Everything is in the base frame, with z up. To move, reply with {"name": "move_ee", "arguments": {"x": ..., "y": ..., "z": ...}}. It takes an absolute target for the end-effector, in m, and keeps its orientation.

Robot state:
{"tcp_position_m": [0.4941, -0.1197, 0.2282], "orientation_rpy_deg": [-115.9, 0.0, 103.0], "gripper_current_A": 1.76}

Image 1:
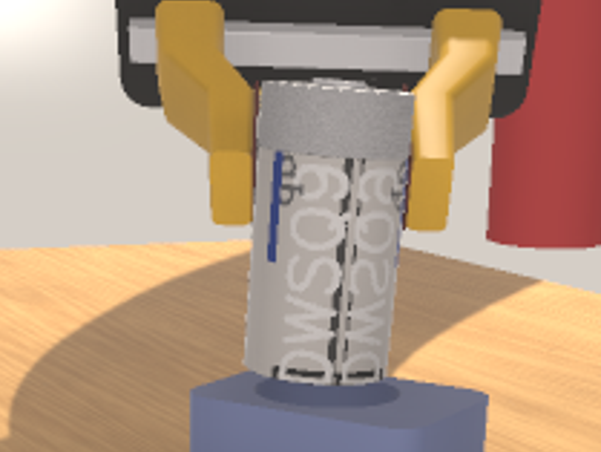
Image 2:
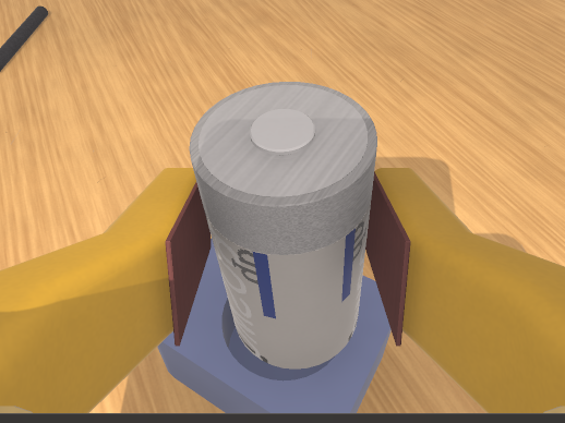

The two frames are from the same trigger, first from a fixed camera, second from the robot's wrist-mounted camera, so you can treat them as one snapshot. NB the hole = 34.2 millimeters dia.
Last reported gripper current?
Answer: 1.76 A
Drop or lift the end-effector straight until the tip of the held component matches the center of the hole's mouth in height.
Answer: {"name": "move_ee", "arguments": {"x": 0.4941, "y": -0.1197, "z": 0.2234}}
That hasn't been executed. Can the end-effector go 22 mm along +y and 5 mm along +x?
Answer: {"name": "move_ee", "arguments": {"x": 0.4991, "y": -0.0977, "z": 0.2282}}
